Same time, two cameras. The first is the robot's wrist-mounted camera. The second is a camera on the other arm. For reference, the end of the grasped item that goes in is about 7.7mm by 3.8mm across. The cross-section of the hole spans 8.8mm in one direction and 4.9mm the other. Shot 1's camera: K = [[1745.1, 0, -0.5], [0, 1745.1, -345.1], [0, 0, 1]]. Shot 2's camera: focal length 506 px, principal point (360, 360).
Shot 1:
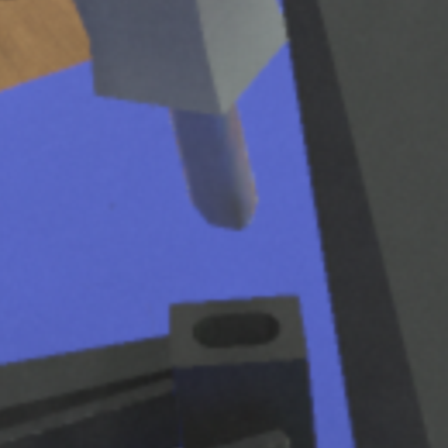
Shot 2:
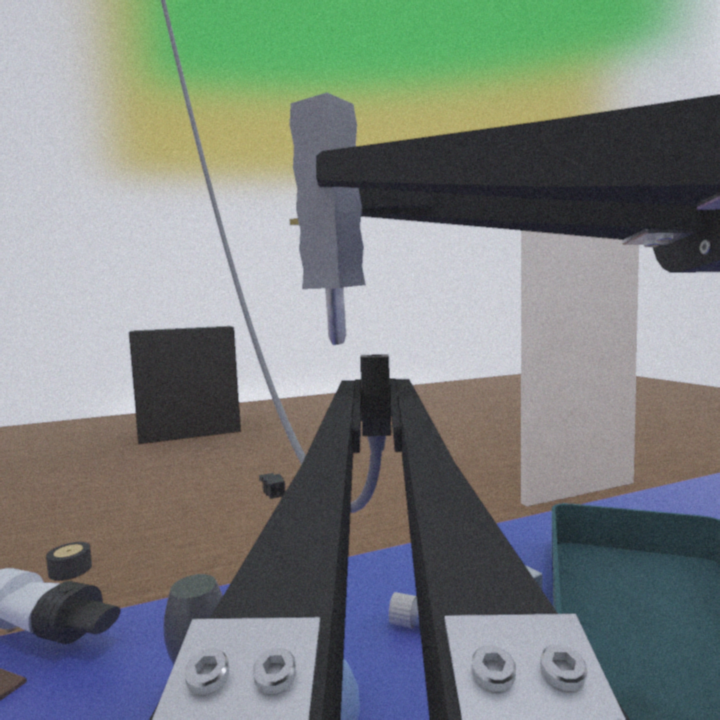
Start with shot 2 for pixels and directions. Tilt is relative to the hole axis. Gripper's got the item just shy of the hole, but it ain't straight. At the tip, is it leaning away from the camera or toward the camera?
Away
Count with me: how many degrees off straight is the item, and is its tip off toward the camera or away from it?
6 degrees, away from the camera.
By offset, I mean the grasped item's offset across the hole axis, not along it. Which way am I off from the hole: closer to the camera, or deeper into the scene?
Deeper into the scene.
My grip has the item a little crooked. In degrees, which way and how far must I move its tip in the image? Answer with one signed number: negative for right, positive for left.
2°
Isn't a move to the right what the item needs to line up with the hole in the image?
Yes
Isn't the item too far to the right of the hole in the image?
No
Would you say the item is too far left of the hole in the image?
Yes
